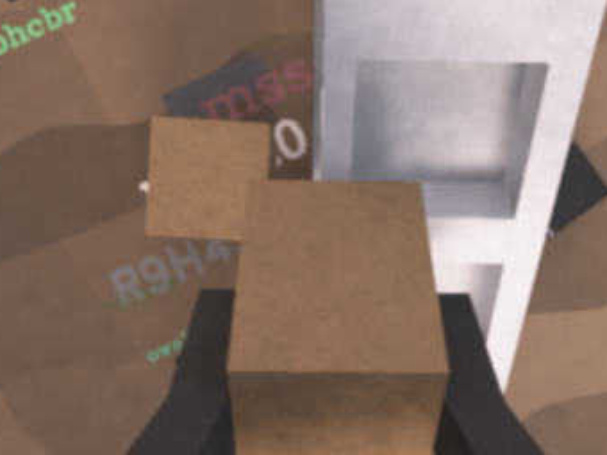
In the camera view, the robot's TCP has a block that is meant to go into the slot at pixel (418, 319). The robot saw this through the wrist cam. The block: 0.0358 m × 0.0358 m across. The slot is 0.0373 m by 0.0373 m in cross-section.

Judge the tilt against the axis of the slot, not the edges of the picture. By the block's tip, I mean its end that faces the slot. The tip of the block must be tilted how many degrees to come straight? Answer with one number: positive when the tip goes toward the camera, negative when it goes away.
-4°
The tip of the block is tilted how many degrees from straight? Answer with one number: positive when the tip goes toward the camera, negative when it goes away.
+4°
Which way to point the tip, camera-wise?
Away from the camera.
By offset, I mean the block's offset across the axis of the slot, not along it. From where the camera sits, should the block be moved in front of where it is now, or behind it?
behind
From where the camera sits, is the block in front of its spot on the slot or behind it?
in front
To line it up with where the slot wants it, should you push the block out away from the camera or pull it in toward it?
Push out
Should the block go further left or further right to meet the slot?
right
